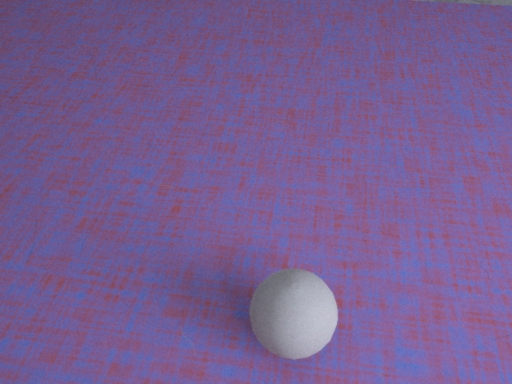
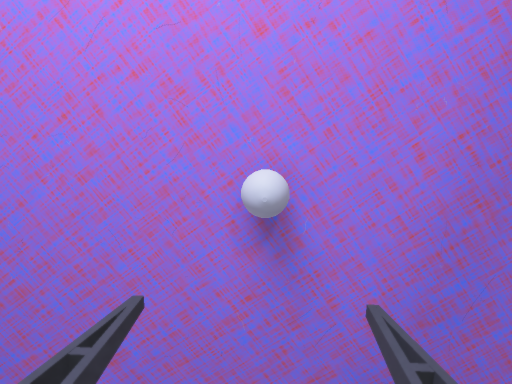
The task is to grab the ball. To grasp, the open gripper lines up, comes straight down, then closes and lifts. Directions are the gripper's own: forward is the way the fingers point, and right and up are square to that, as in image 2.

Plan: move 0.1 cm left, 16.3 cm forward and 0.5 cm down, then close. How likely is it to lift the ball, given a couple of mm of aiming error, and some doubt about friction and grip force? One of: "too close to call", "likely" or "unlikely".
too close to call
